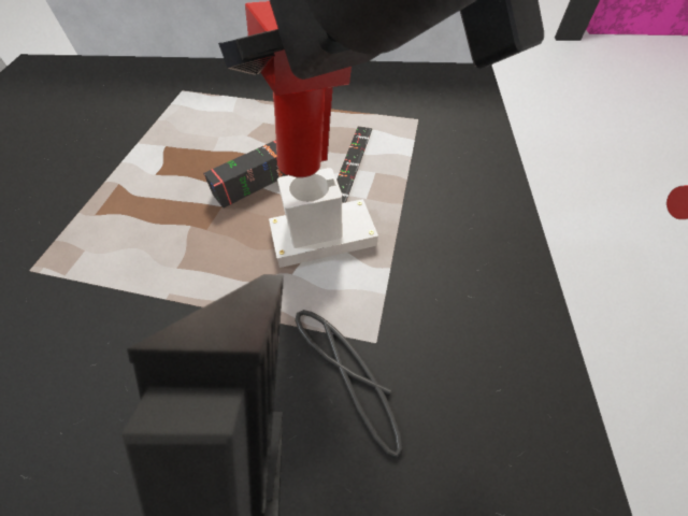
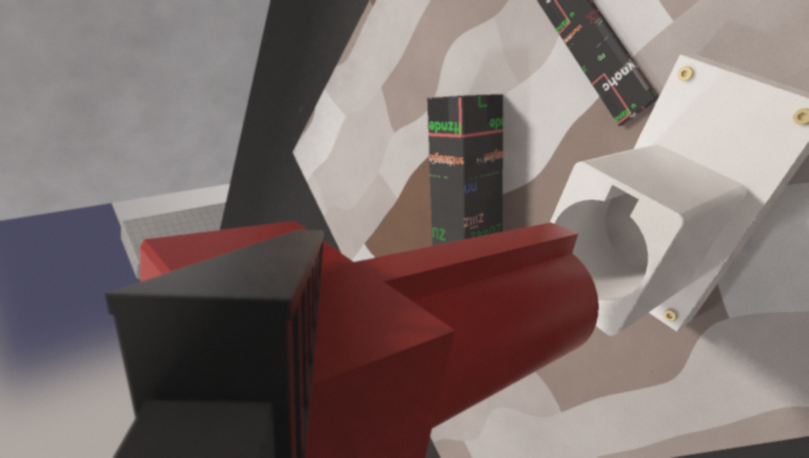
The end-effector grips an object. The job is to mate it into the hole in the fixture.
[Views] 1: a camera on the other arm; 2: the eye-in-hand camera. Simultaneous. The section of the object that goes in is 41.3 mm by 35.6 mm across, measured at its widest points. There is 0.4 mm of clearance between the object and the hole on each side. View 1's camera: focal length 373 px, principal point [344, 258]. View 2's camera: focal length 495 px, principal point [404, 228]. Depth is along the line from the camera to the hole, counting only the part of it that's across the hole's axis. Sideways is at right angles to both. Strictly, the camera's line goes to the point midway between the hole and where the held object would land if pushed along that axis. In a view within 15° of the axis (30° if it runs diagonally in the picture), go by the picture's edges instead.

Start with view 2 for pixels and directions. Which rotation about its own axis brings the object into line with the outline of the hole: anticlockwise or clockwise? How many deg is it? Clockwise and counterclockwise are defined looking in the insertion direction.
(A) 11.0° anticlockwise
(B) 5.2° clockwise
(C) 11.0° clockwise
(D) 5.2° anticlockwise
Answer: C
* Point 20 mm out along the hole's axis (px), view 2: [563, 265]
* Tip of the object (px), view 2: [544, 297]
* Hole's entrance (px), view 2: [595, 250]
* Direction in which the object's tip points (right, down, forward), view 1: [-0.09, 0.60, 0.79]
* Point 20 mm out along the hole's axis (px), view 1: [307, 169]
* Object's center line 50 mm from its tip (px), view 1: [299, 107]
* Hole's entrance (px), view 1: [309, 187]
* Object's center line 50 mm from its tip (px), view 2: [432, 340]
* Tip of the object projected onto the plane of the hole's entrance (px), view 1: [303, 191]
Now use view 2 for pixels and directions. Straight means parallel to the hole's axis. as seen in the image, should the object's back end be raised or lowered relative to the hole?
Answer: it should be lowered.
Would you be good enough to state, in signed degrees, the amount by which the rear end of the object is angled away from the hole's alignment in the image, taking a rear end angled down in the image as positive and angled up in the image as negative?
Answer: -3.6°
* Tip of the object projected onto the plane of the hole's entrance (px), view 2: [596, 270]
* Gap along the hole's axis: 0.0317 m
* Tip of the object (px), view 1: [299, 163]
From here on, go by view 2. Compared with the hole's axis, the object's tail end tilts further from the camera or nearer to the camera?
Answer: Nearer
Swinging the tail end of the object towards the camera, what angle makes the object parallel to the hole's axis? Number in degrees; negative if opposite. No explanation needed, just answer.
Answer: -5.3
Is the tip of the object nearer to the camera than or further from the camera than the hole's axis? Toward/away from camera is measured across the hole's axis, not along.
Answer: Further
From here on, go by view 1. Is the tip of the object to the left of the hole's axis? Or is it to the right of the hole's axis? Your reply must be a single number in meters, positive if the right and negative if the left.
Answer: -0.0058
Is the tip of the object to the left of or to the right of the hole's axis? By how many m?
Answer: Left, 0.0058 m
